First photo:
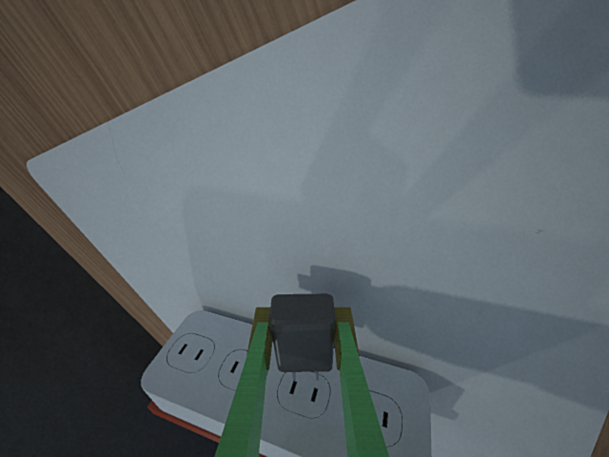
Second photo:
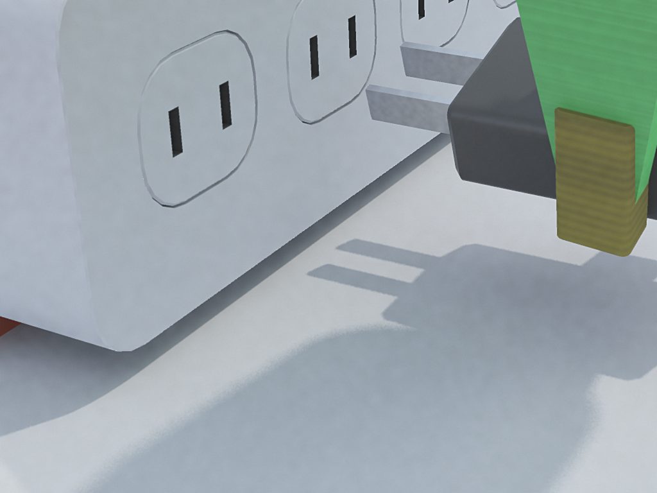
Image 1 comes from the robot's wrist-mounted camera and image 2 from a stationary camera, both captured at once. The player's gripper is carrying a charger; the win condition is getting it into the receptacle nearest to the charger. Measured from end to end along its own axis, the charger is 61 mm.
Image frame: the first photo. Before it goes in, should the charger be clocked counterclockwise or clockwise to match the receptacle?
clockwise
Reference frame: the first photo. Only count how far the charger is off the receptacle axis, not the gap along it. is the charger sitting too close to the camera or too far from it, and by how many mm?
too far from the camera, 4 mm
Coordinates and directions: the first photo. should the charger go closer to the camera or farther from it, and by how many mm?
closer to the camera, 4 mm
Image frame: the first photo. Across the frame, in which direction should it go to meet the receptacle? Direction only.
left
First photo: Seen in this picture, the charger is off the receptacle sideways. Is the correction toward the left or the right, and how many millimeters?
Toward the left, 2 mm
